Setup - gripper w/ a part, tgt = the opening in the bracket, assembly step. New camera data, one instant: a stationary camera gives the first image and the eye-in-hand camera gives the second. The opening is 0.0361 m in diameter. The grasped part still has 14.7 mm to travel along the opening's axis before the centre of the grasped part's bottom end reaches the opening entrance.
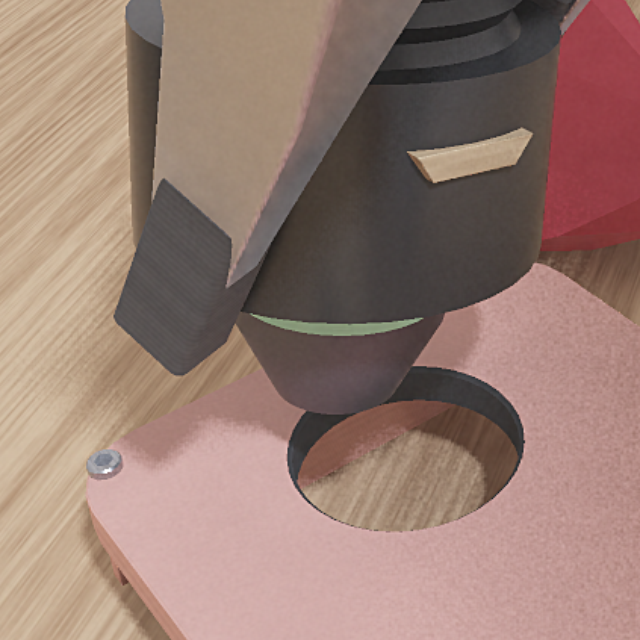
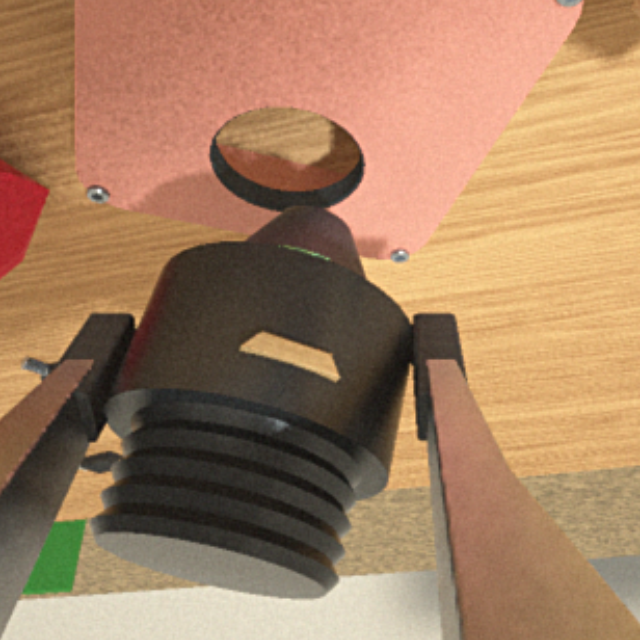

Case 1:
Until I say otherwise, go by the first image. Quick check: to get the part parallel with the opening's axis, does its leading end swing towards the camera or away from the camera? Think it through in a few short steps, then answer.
If it were straight, the part would be seen about 50° from end-on
It's seen about 59° from end-on
Its back end leans 59 - 50 = 9° away from the camera, so its leading end points towards the camera
Answer: Away
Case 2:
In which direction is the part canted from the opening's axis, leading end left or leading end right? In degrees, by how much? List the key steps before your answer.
Leading end at (336, 381)
30 mm back along its center line: (342, 200)
If it were straight, that would be at (315, 216)
The difference has a component of 28.2 px right
At about 7.15 px/mm, that's 28.2 / 7.15 = 3.9 mm
Its back end leans asin(3.9 / 30) = 7° that way, so its leading end points left
Answer: Left, 7°
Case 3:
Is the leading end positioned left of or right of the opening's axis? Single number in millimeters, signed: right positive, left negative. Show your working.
Leading end at (336, 381), opening at (406, 442)
Gap along the axis ≈ 14.7 mm
Pushed straight in, it lands at (345, 452)
Its miss has a component of 61.6 px left
Scale that way ≈ 6.39 px/mm
Offset = 61.6 / 6.39 = 9.6 mm
Answer: -9.6
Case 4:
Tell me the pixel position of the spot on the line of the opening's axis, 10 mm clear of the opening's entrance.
(401, 394)
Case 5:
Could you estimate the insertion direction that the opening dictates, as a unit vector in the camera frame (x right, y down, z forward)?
[0.02, 0.84, 0.54]
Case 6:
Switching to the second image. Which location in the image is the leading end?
(315, 230)
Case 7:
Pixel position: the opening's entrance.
(288, 164)
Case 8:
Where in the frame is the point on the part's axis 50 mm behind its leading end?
(257, 419)
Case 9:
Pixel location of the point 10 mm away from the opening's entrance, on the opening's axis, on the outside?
(285, 196)
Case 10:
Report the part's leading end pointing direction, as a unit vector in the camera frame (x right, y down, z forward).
[0.18, -0.84, 0.51]
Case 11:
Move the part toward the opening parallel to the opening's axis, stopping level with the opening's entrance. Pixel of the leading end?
(317, 183)
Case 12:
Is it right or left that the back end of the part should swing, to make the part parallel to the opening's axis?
Right
